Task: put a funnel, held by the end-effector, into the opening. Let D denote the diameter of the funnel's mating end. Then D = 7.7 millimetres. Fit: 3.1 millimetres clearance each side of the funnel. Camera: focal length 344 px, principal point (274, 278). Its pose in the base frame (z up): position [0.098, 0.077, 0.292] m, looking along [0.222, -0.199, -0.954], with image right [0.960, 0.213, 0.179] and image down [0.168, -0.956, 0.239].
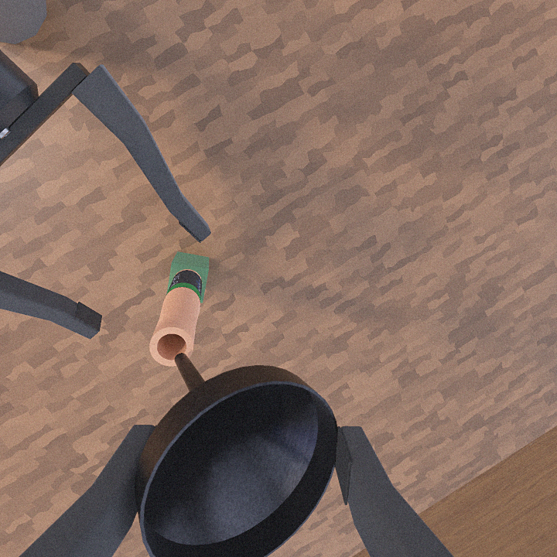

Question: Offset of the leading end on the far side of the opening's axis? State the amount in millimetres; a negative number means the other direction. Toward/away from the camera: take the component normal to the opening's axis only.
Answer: +3.3
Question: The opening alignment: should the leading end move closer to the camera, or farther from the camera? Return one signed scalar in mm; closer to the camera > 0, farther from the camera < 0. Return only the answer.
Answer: +3.3
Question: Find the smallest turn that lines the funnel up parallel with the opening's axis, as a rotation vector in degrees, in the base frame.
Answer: [4, -18, 0]
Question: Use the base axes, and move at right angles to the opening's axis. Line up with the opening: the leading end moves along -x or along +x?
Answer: -x
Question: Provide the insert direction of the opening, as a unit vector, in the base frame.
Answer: [0.00, 0.00, -1.00]
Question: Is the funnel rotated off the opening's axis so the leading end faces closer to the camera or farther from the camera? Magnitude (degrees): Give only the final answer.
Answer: 5° farther
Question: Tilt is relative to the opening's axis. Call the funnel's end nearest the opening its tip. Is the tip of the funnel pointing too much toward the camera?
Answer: No
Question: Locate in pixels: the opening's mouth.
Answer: (171, 346)
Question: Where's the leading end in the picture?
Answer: (180, 358)
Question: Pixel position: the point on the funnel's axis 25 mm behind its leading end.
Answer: (195, 383)
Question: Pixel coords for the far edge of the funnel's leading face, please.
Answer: (179, 364)
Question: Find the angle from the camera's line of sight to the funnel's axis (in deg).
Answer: 28
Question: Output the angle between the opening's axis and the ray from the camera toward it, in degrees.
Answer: 25
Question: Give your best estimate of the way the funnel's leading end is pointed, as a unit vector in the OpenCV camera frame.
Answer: [-0.48, -0.21, 0.85]
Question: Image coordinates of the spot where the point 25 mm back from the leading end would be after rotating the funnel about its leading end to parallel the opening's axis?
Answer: (175, 387)
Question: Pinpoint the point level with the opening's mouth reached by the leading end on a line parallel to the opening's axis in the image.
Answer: (181, 354)
